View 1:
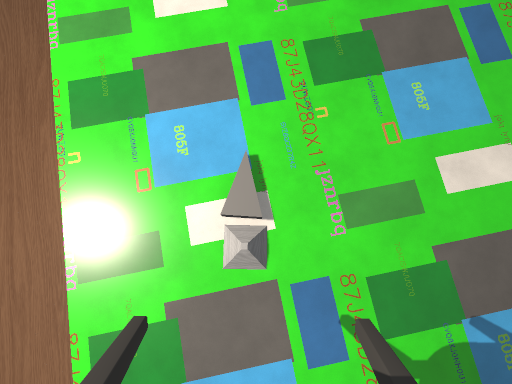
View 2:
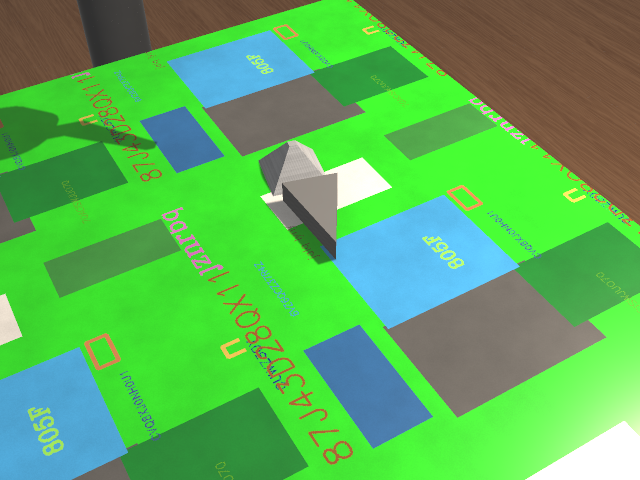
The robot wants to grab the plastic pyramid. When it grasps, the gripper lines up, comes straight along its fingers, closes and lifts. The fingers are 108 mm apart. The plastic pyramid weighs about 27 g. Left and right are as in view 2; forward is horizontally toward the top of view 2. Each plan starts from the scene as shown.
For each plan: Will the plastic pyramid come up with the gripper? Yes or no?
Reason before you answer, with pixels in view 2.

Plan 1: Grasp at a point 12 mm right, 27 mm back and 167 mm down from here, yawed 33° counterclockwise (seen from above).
Open fingertips: (238, 182) and (322, 121)
Their height above the table: 15 mm
Way in: clear.
The fingers overlap it by 6 mm from their tips.
They meet a corner or a slope.
That's too steep for friction to hold.
Answer: No

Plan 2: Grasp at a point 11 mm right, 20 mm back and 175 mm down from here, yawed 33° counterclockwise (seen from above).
Open fingertips: (238, 185) and (320, 124)
Their height above the table: 6 mm
Way in: clear.
The fingers overlap it by 8 mm from their tips.
They meet a corner or a slope.
That's too steep for friction to hold.
Answer: No
